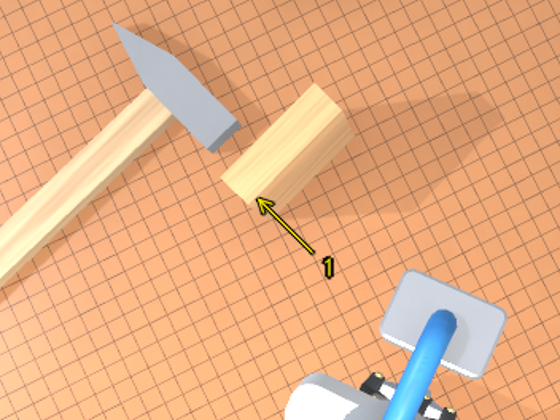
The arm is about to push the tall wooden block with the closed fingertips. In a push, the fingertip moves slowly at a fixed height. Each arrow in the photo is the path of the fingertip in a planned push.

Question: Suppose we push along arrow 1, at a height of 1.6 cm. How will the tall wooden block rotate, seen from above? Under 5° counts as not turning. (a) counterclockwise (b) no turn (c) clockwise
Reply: c
